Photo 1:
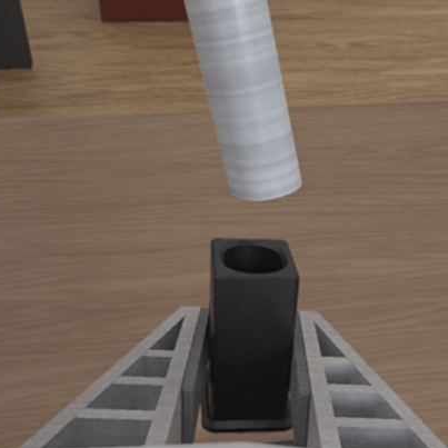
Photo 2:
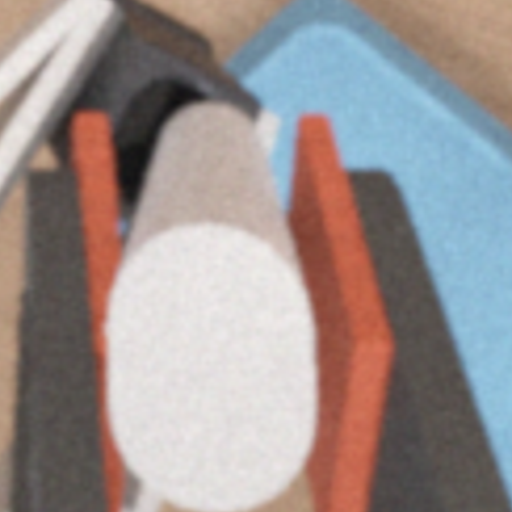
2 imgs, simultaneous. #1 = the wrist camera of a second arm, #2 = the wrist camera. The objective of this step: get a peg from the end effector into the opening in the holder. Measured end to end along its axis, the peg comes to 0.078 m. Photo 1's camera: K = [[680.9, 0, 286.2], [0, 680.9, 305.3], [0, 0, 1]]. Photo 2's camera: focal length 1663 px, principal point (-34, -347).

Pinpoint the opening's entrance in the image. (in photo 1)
(253, 256)

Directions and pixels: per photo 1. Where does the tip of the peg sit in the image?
(265, 187)

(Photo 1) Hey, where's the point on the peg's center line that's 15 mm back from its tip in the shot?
(246, 99)

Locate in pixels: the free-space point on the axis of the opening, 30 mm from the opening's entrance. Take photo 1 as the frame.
(263, 81)

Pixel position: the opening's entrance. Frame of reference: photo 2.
(168, 148)

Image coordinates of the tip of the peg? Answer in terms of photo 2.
(213, 177)

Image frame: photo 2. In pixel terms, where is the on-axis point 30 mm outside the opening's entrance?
(237, 236)

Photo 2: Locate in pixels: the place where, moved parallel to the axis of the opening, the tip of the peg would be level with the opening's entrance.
(186, 145)

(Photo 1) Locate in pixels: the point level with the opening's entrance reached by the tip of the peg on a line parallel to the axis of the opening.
(261, 253)

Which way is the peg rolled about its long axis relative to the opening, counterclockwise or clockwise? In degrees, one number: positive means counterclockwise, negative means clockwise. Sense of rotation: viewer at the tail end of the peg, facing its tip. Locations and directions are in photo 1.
29

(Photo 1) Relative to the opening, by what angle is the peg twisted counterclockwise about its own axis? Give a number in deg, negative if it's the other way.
29

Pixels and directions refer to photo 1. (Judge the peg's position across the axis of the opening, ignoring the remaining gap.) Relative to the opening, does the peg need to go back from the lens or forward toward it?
Forward toward the lens, 1.4 mm.

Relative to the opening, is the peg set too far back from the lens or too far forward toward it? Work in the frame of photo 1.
Too far back from the lens, 1.4 mm.

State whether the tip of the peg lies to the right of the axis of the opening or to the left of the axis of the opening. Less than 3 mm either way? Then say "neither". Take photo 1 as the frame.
neither

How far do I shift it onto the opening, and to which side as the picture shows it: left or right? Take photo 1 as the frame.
1.4 mm to the left

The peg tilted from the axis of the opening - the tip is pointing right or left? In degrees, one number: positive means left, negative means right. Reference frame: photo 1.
-15

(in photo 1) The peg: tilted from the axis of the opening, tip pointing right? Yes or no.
yes

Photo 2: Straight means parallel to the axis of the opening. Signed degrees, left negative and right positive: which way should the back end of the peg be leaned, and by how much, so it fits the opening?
+13°

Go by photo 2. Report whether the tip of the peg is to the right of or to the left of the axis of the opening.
right

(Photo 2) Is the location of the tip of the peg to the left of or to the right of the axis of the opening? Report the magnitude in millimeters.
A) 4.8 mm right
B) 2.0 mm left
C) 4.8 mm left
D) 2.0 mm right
D
